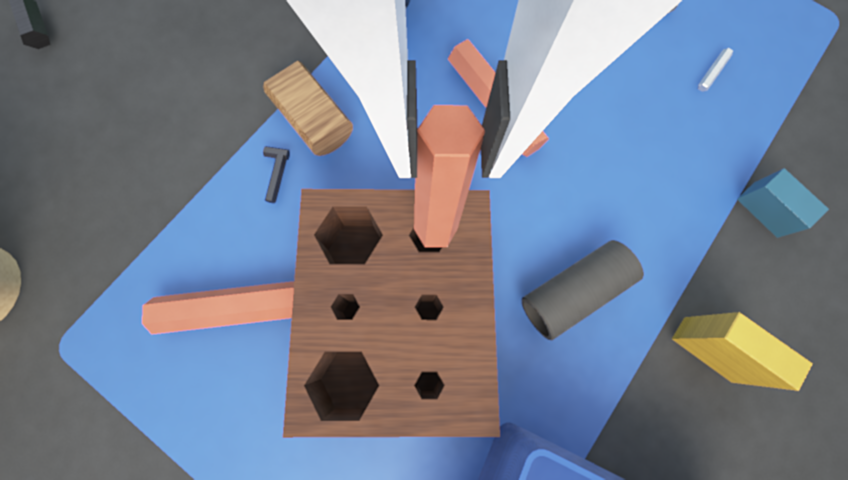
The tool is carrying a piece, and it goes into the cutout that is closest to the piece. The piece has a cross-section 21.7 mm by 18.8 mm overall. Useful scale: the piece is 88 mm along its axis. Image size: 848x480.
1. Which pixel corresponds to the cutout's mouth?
[428, 235]
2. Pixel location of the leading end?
[435, 229]
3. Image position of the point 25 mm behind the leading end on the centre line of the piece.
[438, 209]
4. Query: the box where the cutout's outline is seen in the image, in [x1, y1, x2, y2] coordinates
[409, 218, 447, 252]
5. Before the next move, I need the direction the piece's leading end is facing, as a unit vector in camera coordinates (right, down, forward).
[-0.03, 0.35, 0.94]
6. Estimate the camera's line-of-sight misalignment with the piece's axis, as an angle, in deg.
21
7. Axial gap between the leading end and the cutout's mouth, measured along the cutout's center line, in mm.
Unclear from nearly end-on: roughly 0 to 23 mm. A side view would settle it.
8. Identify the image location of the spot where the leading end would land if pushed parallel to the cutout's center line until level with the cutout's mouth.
[434, 237]
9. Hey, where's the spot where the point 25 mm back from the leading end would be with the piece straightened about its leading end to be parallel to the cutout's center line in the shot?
[438, 215]
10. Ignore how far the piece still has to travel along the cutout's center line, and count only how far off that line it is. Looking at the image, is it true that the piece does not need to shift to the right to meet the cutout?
Yes
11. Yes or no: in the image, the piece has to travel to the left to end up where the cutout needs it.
Yes
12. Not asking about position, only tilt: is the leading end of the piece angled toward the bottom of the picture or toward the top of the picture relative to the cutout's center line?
Down
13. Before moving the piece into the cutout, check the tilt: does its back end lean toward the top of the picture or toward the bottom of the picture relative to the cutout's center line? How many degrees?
6 deg up
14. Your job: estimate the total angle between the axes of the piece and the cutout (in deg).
6
